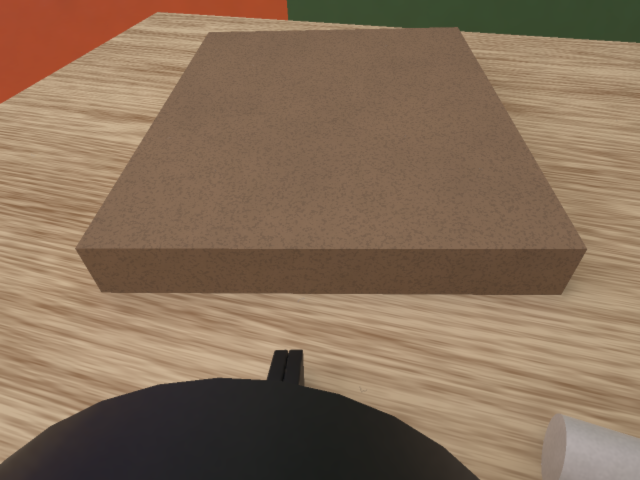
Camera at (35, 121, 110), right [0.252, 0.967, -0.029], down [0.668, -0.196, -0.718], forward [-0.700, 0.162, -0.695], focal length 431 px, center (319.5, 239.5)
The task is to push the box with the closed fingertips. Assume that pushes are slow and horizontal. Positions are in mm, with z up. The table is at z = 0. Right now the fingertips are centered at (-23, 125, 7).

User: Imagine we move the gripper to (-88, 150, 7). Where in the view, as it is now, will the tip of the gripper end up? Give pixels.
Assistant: (318, 203)

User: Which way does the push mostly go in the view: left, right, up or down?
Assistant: up

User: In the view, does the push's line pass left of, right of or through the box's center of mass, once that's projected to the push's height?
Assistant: Through it

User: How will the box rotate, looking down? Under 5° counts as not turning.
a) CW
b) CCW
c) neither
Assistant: c

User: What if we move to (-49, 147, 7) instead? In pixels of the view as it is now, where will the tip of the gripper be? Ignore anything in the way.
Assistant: (341, 281)

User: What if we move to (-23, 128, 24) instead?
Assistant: (295, 332)

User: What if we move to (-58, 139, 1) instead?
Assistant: (311, 280)

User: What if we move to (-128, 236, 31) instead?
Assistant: (484, 68)

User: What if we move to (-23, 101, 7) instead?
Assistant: (195, 395)
